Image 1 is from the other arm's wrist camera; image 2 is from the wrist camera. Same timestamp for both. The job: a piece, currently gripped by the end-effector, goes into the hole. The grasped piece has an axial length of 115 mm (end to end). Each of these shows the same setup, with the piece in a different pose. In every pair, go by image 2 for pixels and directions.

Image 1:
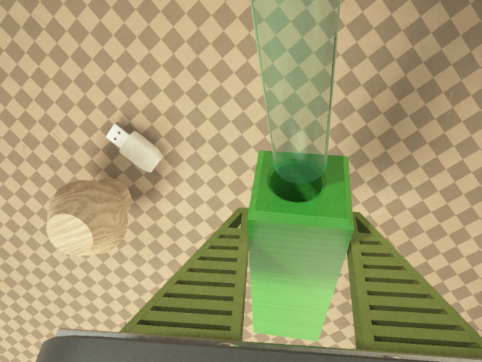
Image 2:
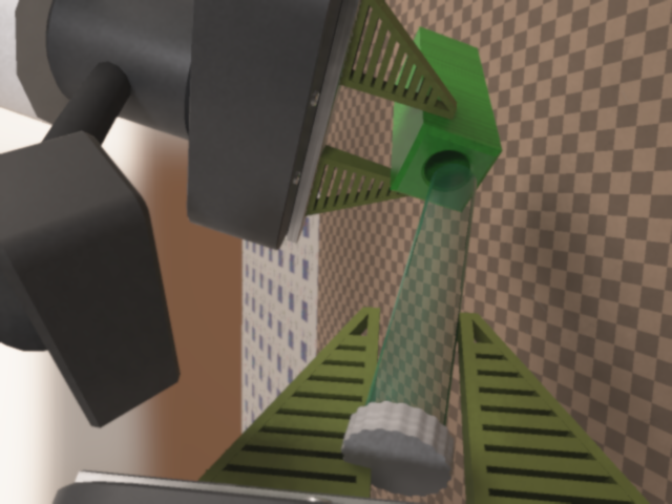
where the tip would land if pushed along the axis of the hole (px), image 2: [452, 175]
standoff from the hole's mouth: 5.1 mm

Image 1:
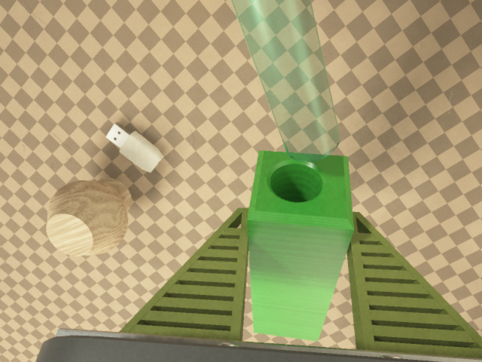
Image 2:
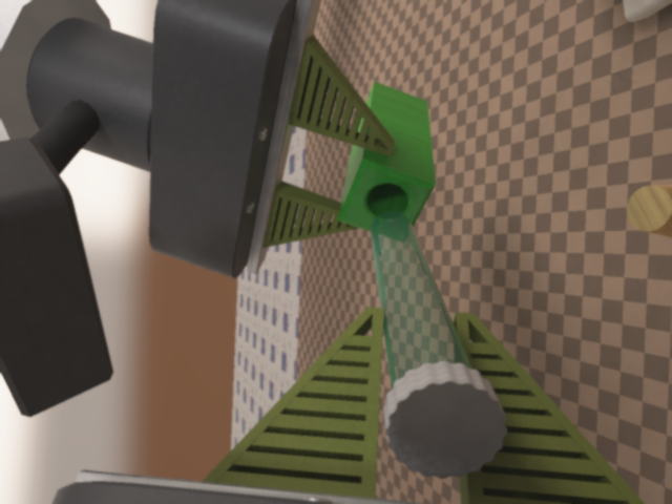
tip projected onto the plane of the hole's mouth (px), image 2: [391, 213]
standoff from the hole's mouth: 12.3 mm
